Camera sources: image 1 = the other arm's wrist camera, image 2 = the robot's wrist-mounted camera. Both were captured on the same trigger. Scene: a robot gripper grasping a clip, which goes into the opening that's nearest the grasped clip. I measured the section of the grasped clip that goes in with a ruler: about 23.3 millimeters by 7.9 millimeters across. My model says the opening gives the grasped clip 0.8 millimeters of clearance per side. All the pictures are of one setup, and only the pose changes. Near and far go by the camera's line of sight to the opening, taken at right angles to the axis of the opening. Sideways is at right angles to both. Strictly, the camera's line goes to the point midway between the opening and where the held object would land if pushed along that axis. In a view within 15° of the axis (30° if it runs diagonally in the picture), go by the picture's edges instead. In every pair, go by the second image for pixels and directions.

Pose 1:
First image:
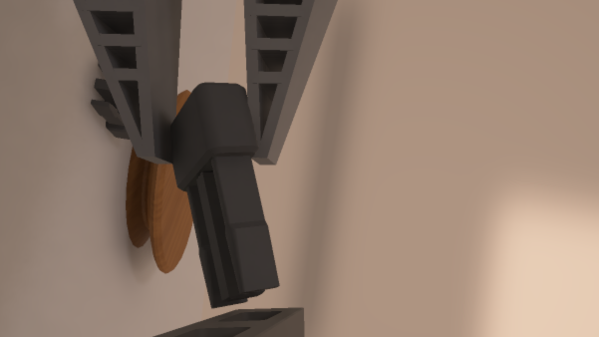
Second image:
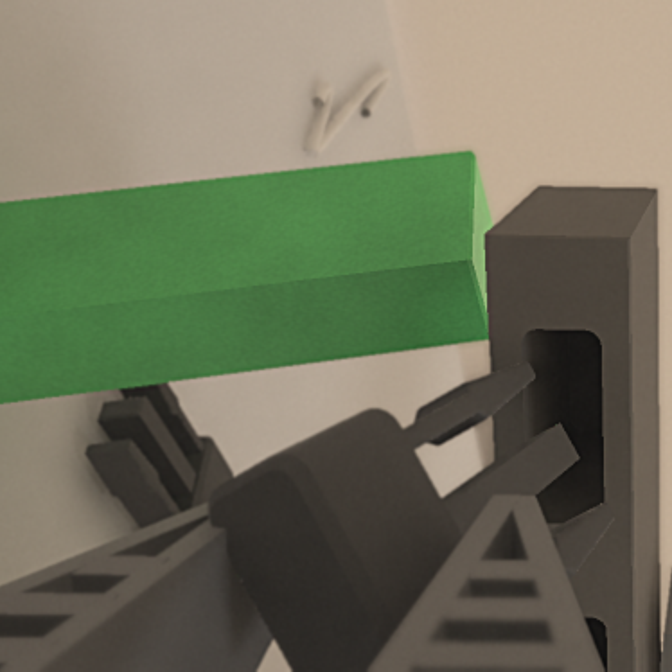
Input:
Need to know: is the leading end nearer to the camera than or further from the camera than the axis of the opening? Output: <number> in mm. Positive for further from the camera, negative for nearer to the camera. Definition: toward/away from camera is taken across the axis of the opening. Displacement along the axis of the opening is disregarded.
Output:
2
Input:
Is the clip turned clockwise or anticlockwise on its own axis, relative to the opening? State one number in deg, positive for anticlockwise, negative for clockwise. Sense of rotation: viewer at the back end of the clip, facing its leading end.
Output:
32
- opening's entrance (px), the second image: [563, 428]

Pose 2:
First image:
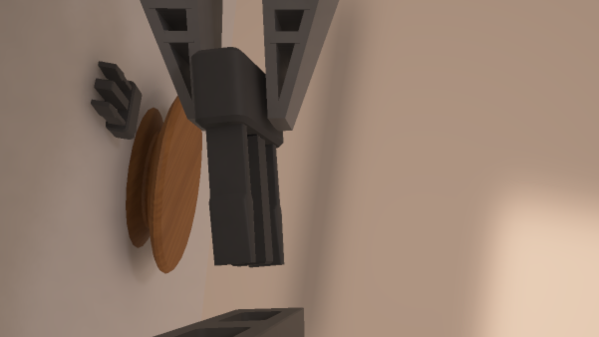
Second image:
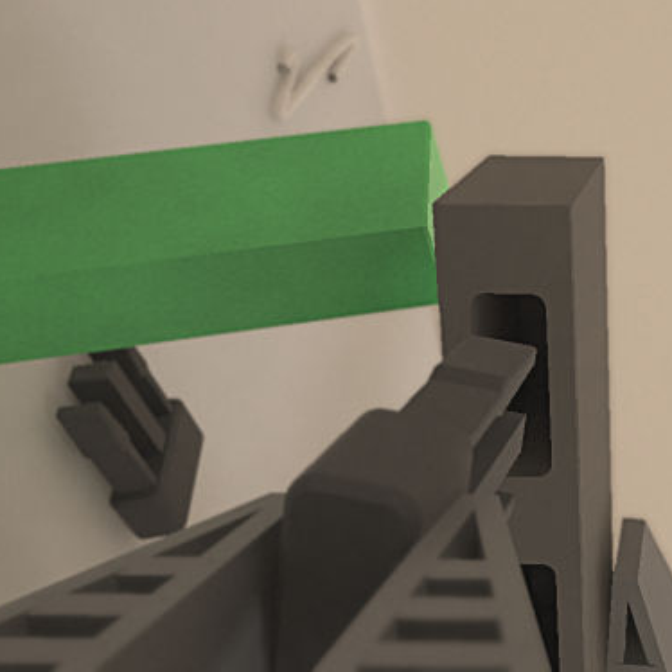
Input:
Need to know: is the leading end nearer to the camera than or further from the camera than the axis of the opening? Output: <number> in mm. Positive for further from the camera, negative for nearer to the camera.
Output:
0
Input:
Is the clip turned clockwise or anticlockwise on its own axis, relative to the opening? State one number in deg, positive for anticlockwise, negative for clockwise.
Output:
-10
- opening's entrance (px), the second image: [511, 387]

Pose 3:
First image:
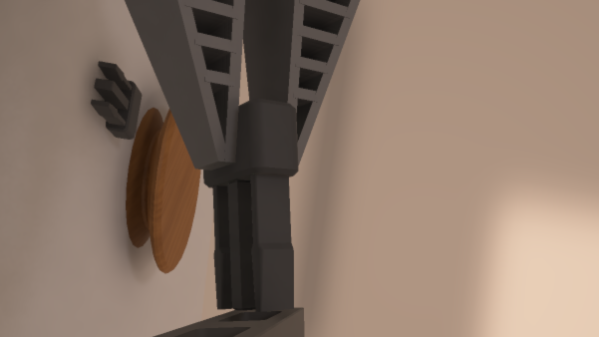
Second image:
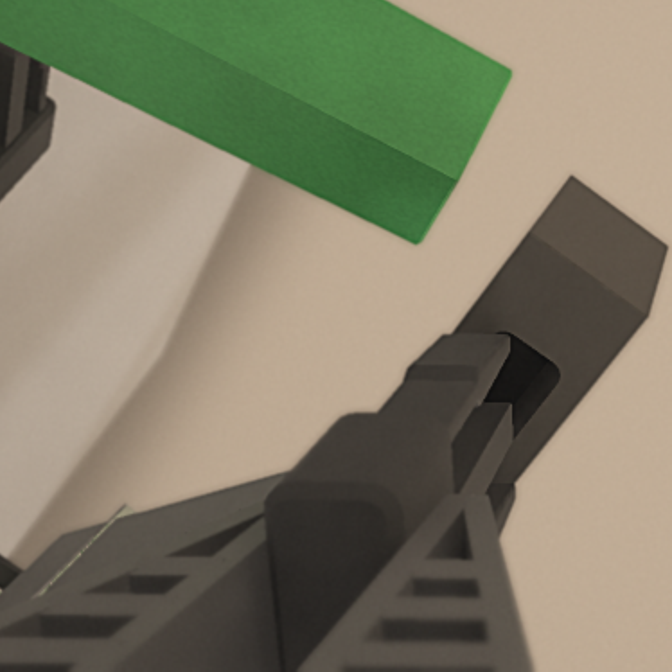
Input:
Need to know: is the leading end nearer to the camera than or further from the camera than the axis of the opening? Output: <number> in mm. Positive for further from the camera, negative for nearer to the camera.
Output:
-2
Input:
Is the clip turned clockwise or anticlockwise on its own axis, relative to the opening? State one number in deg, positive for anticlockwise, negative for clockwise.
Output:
37
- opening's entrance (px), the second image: [473, 426]
